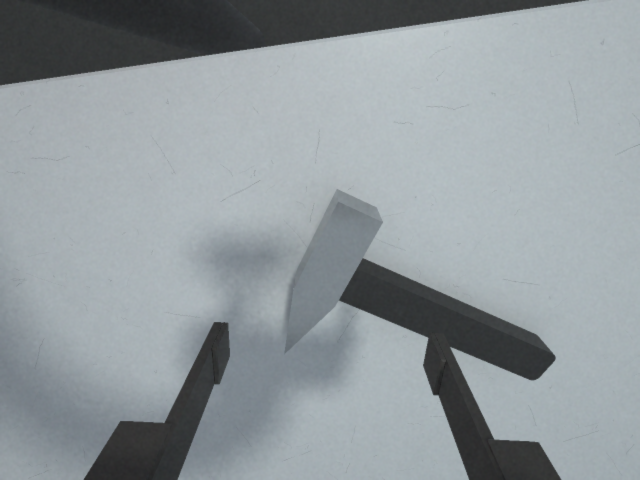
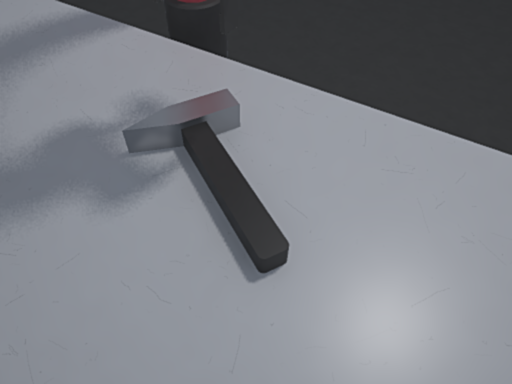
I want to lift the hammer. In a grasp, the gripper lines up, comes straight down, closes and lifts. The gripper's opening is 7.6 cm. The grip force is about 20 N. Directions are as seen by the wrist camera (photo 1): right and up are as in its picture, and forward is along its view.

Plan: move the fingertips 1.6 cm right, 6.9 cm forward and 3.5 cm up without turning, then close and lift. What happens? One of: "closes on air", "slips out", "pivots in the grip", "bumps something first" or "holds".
closes on air
